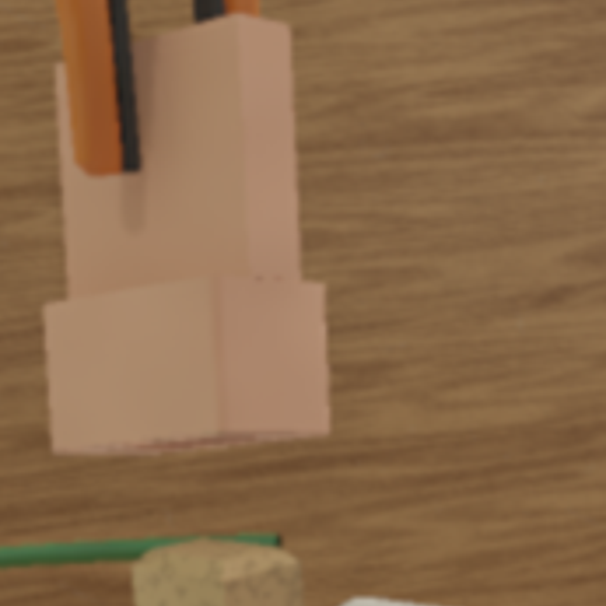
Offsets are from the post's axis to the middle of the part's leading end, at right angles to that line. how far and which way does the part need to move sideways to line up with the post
1.9 mm right
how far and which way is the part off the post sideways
1.9 mm left
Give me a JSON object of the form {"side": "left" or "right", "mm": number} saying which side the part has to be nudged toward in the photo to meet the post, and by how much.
{"side": "right", "mm": 1.9}
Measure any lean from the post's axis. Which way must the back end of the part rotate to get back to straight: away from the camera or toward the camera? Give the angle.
Toward the camera, 10.9°
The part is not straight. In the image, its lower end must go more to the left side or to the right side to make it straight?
right
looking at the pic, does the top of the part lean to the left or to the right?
right
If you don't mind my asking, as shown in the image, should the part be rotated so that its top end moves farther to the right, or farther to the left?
Its top end should move 2.3° farther to the left.
